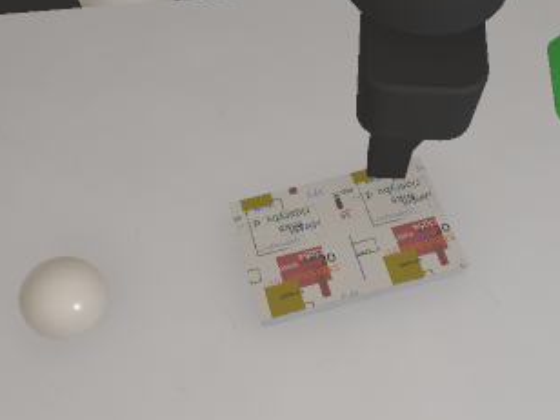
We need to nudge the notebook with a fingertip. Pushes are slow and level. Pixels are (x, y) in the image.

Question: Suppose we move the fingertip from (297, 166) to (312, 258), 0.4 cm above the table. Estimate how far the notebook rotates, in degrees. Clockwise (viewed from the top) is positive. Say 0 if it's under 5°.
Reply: -30
